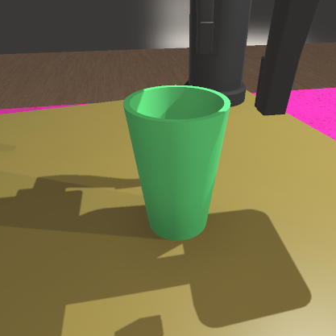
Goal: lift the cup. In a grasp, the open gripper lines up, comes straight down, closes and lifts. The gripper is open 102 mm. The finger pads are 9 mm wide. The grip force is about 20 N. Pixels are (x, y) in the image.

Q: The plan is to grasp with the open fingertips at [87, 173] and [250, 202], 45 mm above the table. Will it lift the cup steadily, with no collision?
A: No.
